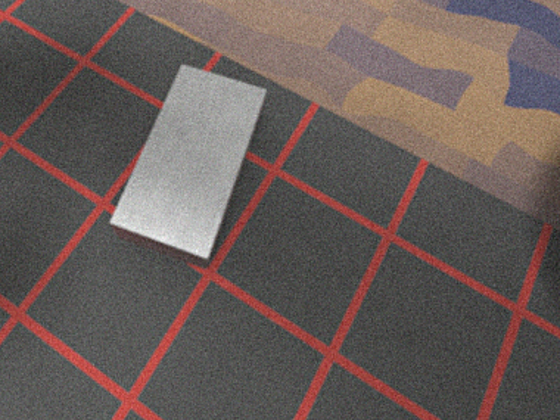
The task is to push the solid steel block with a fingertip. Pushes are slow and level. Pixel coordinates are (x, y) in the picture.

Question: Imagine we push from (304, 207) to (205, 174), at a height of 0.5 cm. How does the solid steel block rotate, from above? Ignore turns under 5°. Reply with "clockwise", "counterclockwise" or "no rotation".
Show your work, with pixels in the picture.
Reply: In the picture, it goes mostly left.
The center of mass is at (193, 162). Projected to the push's height, it's at (193, 168).
The push's line passes through the center of mass.
Pushing left, through the center of mass, slides it with almost no turn.
Answer: no rotation
